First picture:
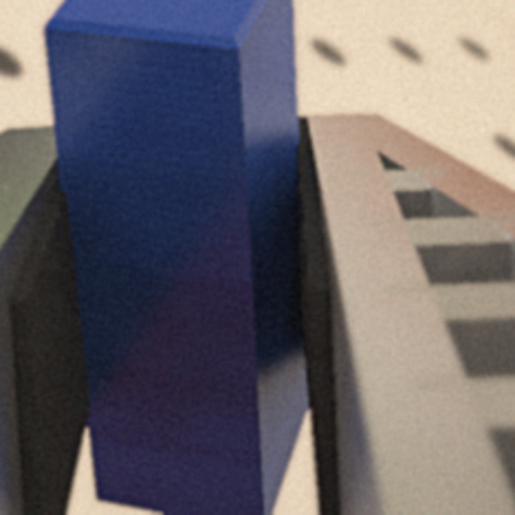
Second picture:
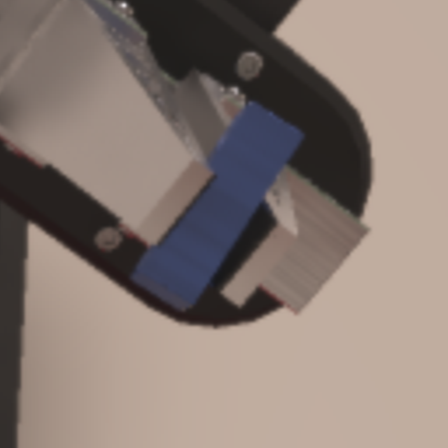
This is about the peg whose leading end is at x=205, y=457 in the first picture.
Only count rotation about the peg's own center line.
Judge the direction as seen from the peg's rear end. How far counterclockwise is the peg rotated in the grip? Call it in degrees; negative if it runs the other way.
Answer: -17
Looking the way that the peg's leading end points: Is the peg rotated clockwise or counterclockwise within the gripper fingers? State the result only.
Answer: Clockwise
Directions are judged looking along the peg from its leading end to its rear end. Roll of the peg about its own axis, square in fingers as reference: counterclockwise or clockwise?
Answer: Counterclockwise
